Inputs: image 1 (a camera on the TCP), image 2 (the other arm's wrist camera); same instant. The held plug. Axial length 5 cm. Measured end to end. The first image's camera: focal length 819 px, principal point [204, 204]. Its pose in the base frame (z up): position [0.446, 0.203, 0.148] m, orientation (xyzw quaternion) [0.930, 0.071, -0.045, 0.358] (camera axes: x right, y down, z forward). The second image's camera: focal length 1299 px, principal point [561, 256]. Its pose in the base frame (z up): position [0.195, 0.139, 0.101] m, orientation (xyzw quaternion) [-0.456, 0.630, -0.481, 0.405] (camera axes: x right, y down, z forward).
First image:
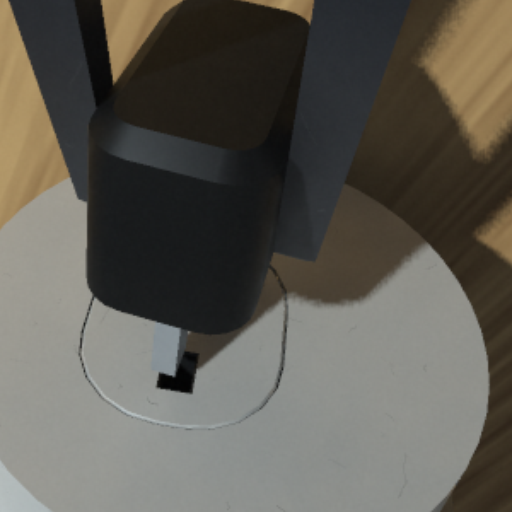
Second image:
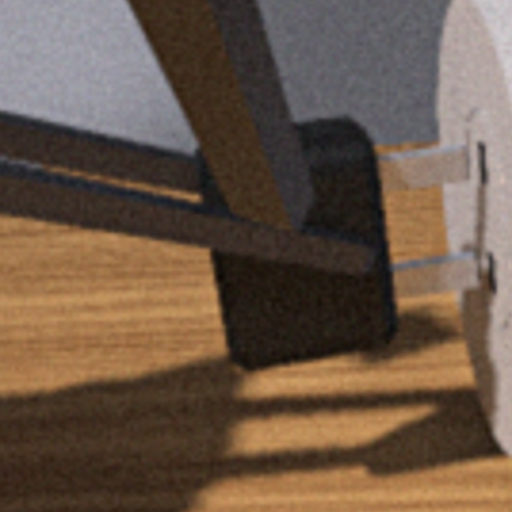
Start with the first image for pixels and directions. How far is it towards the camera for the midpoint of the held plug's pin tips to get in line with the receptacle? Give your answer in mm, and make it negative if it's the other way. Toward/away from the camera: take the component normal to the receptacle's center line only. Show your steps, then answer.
The first image: leading end at [187, 312], receptacle at [187, 319]
The second image: leading end at [472, 215], receptacle at [487, 218]
Let g be the gap along the axis, d the offset away from the first image's camera, and s the offset to the right in the first image
s ≈ -0.3 mm
In the first image it looks 1.2 mm out along the axis: 0.64 g + 0.77 d = 1.2
In the second image it looks 2.8 mm out along the axis: 0.98 g + 0.02 d + 0.18 s = 2.8
Solving: g = 2.9 mm, d = -0.9 mm
Final answer: -0.9

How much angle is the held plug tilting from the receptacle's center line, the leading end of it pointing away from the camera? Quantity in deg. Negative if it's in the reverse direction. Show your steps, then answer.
If it were straight, the held plug would be seen about 40° from end-on
It's seen about 42° from end-on
Its back end leans 42 - 40 = 2° farther from the camera, so its leading end points closer to the camera
Final answer: -2

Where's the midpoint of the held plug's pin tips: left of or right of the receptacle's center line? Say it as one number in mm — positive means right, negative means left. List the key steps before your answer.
Leading end at [187, 312], receptacle at [187, 319]
Gap along the axis ≈ 2.9 mm
Pushed straight in, it lands at [185, 323]
Its miss has a component of 1.5 px left
Scale that way ≈ 5.7 px/mm
Offset = 1.5 / 5.7 = 0.3 mm
Final answer: -0.3

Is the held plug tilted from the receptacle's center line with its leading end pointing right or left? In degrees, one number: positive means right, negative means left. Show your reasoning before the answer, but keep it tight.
Leading end at [187, 312]
30 mm back along its center line: [205, 177]
If it were straight, that would be at [204, 182]
The difference has a component of 0.1 px left
At about 6.73 px/mm, that's 0.1 / 6.73 = 0.0 mm
Its back end leans asin(0.0 / 30) = 0° that way
Final answer: 0

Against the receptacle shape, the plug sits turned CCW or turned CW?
CW

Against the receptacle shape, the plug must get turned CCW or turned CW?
CCW
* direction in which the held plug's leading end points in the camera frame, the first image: [-0.10, 0.76, 0.64]
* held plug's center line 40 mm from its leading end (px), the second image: [265, 248]
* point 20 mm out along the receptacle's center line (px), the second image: [385, 230]
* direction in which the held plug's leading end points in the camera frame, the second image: [0.96, -0.16, 0.23]
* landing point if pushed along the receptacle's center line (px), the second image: [487, 214]

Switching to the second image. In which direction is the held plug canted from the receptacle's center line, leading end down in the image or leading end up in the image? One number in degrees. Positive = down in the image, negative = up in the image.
-2

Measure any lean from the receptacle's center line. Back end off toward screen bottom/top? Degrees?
Toward screen bottom, 2°
